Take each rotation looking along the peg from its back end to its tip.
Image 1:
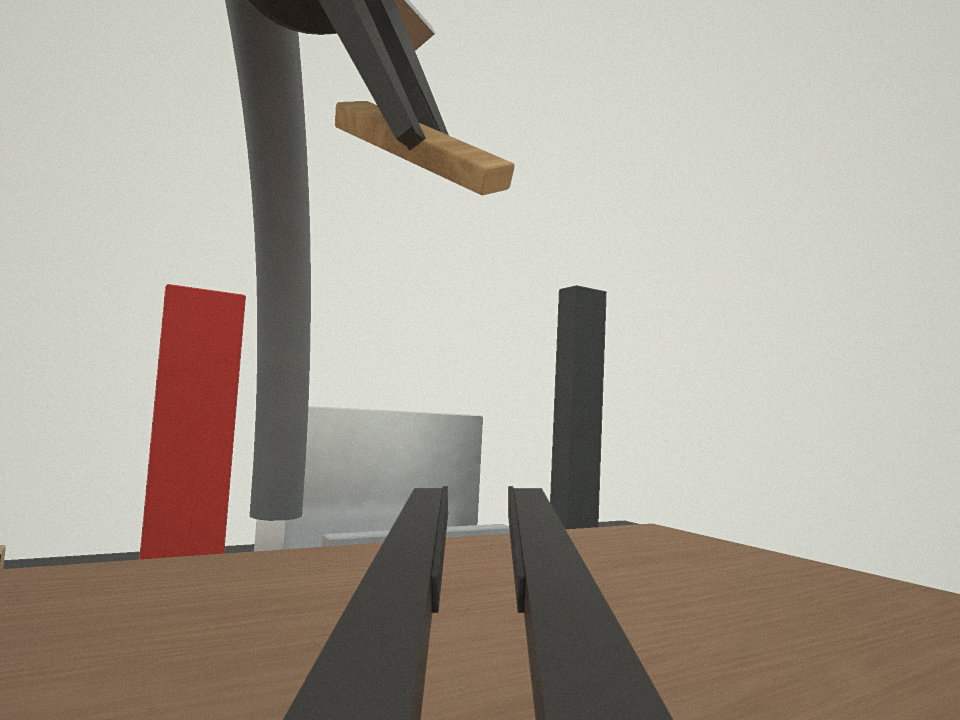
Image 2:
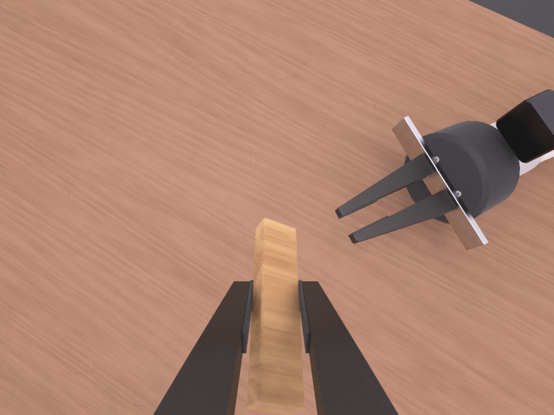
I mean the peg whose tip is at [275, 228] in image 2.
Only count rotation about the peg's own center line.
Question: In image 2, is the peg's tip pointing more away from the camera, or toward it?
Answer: away
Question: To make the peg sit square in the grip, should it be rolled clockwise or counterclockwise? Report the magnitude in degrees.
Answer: 29° counterclockwise
